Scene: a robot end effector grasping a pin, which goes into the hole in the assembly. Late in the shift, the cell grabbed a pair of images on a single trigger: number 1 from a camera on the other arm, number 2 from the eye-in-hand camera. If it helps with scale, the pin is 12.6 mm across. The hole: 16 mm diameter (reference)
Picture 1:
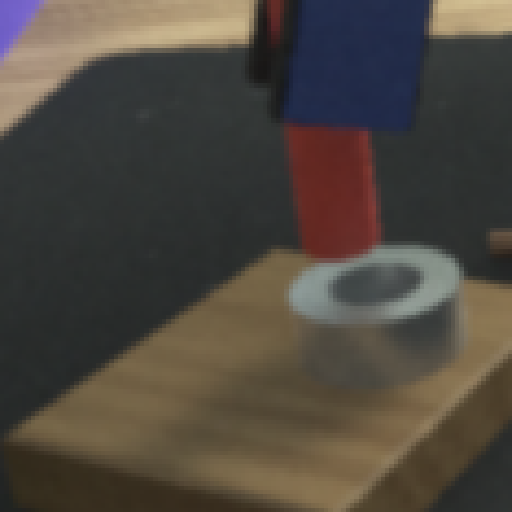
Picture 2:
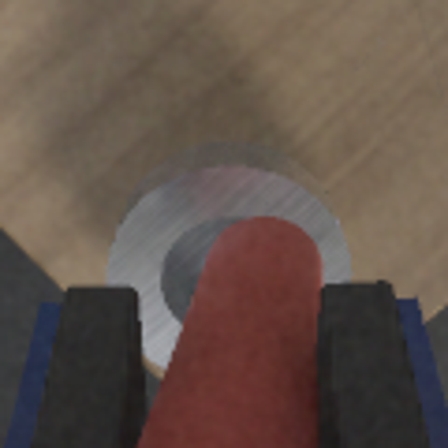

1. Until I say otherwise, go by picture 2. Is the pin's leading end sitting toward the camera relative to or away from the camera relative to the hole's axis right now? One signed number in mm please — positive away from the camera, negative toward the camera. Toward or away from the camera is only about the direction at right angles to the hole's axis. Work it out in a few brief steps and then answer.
Picture 2: tip at (264, 270), hole at (229, 281)
Picture 1: tip at (341, 242), hole at (375, 283)
Let g be the gap along the axis, d the offset away from picture 2's camera, and s the offset to the right in picture 2
s ≈ 4.0 mm
In picture 2 it looks -1.1 mm out along the axis: 0.39 g + 0.92 d - 0.04 s = -1.1
In picture 1 it looks 7.5 mm out along the axis: 0.9 g + 0.1 d + 0.42 s = 7.5
Solving: g = 6.9 mm, d = -3.9 mm
=> -3.9
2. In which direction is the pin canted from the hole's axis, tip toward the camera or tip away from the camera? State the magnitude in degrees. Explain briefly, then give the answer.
Tip at (264, 270)
30 mm back along its center line: (239, 402)
If it were straight, that would be at (278, 407)
The difference has a component of 6.3 px toward the camera
At about 10.44 px/mm, that's 6.3 / 10.44 = 0.6 mm
Its back end leans asin(0.6 / 30) = 1° that way, so its tip points away from the camera
=> Away, 1°
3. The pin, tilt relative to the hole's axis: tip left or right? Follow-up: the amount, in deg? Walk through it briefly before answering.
Tip at (264, 270)
30 mm back along its center line: (239, 402)
If it were straight, that would be at (278, 407)
The difference has a component of 39.2 px left
At about 12.77 px/mm, that's 39.2 / 12.77 = 3.1 mm
Its back end leans asin(3.1 / 30) = 6° that way, so its tip points right
=> Right, 6°
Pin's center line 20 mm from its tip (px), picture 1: (327, 134)
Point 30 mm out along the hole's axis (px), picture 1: (353, 113)
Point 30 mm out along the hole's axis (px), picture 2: (230, 408)
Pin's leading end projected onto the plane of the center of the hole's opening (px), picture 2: (262, 248)
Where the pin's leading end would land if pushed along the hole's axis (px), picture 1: (346, 280)
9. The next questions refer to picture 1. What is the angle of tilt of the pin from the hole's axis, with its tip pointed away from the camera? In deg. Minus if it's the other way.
+6
